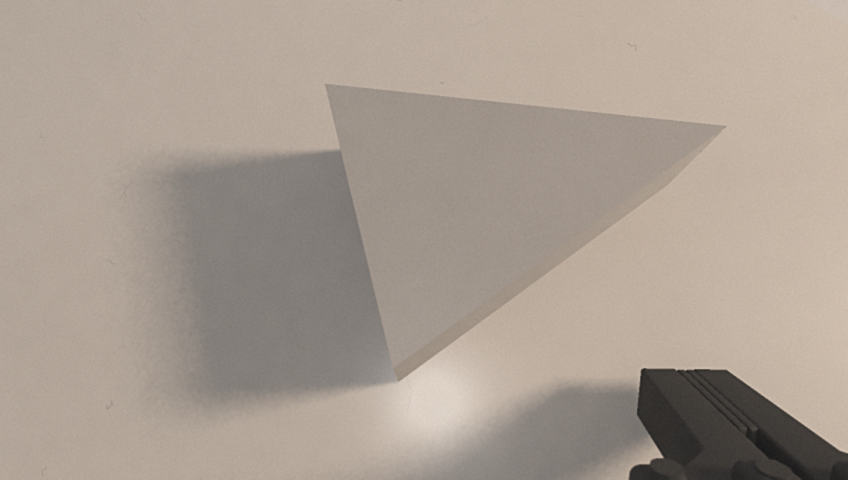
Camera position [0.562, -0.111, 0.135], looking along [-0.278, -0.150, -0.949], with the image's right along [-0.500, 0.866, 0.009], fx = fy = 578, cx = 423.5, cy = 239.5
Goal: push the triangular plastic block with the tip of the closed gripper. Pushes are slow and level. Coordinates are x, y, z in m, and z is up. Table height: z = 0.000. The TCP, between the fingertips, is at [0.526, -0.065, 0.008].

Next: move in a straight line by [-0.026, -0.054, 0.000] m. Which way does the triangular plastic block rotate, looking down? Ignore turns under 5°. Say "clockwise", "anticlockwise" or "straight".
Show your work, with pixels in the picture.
The push goes from [681, 393] to [513, 180].
In the picture, it goes mostly up.
The center of mass is at [477, 211]. Projected to the push's height, it's at [474, 222].
The push's line passes right of the center of mass.
Pushing up, right of the center of mass, turns it counterclockwise.
Answer: anticlockwise
